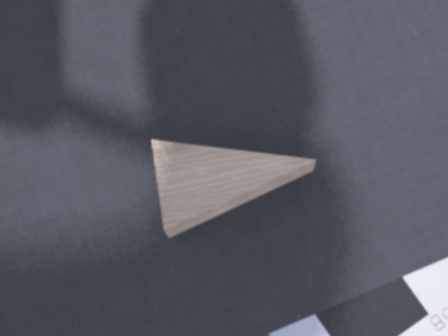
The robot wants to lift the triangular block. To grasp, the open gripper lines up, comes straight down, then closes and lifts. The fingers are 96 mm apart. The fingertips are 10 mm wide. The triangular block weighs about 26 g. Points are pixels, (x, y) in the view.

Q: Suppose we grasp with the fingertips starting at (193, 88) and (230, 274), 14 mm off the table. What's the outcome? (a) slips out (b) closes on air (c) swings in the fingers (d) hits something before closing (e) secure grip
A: e
